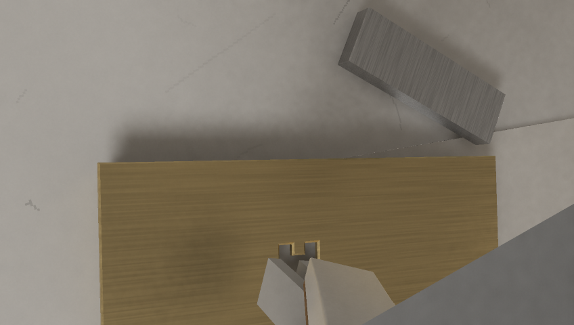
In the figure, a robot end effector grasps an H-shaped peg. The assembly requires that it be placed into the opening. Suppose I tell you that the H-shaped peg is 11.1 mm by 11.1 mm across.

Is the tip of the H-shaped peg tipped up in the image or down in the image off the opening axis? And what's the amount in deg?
up, 14.9 degrees

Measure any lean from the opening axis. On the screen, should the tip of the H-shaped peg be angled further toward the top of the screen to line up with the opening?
No

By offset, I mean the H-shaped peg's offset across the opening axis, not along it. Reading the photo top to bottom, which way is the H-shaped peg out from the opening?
Toward the bottom

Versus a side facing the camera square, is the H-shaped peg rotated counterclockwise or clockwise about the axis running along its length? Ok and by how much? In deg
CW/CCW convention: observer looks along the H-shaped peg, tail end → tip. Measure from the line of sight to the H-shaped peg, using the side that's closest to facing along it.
counterclockwise, 34.6 degrees

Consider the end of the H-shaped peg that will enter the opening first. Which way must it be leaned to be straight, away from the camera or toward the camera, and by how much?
Away from the camera, 5.3°

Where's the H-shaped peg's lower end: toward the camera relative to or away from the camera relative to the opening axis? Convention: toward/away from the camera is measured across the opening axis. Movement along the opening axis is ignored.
toward

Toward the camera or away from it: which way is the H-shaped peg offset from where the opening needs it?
Toward

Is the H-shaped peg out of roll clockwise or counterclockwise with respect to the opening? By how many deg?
clockwise, 9.1 degrees

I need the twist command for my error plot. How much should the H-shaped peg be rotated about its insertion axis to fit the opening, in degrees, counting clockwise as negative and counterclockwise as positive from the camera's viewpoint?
9.1°

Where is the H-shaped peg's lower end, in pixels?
[283, 281]

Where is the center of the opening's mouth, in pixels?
[299, 265]

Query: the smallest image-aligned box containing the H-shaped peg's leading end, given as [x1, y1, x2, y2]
[259, 260, 306, 301]

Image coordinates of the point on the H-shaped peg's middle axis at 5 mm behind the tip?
[292, 290]

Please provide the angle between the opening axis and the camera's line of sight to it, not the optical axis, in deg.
28.5 degrees

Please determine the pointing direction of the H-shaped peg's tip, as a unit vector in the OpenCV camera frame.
[-0.43, -0.25, 0.87]

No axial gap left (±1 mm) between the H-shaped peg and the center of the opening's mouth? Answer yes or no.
no

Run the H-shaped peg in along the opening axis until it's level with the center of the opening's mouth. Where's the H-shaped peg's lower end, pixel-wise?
[242, 267]

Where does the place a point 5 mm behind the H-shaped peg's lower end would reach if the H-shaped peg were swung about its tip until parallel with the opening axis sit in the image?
[292, 284]
